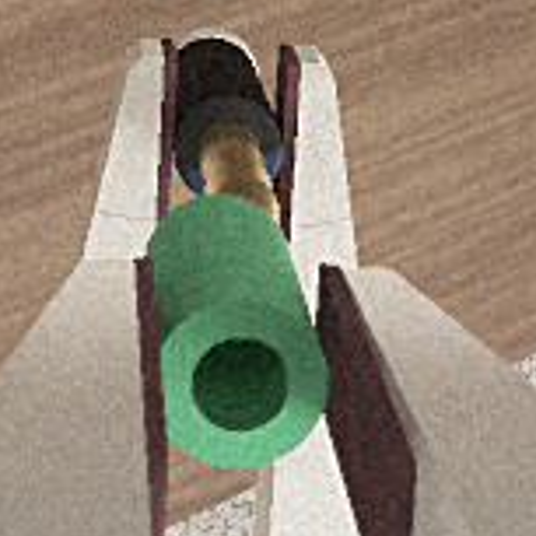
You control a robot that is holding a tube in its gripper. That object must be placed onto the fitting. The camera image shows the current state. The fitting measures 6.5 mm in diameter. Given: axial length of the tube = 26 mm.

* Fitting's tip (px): (249, 231)
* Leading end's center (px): (216, 263)
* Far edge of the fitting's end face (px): (255, 258)
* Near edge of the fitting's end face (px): (243, 205)
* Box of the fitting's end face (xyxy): [221, 205, 277, 258]
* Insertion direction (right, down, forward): [-0.06, -0.14, 0.99]
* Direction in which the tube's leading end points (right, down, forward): [-0.06, -0.14, 0.99]
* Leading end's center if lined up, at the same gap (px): (260, 272)
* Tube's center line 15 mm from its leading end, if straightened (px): (229, 328)
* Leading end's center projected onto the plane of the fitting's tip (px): (209, 223)
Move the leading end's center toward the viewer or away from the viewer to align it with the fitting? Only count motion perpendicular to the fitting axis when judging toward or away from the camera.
Away
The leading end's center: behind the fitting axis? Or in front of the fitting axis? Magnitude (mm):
1.6 mm in front
